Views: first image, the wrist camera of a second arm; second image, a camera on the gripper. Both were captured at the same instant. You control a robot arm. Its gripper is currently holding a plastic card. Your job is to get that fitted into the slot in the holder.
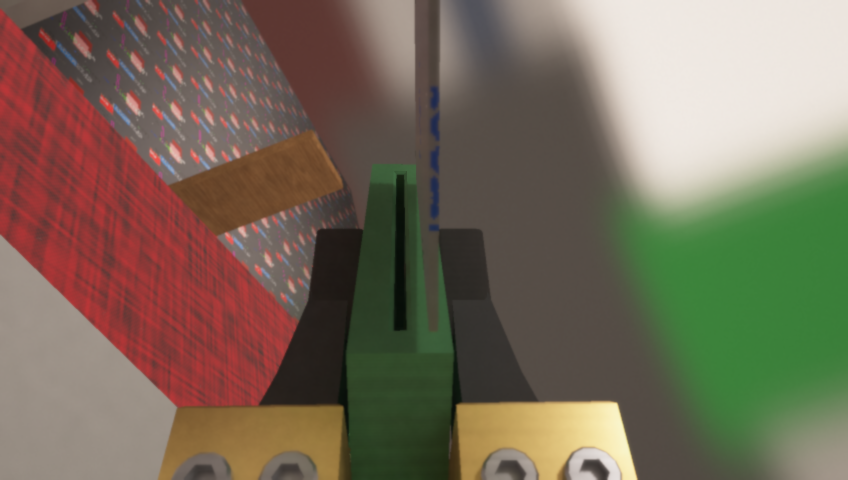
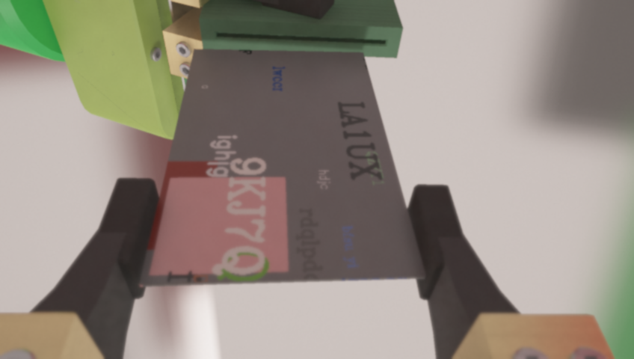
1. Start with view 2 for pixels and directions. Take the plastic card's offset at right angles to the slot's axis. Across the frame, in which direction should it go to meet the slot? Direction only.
right
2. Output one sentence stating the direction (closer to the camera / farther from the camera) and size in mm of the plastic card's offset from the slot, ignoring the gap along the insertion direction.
The plastic card is 3.2 mm farther from the camera.
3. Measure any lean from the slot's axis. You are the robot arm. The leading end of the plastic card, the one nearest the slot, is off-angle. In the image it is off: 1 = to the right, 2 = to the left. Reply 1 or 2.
2
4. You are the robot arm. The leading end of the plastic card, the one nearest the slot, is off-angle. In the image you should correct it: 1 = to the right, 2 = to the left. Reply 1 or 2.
1
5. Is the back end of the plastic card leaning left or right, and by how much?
Right, 2°
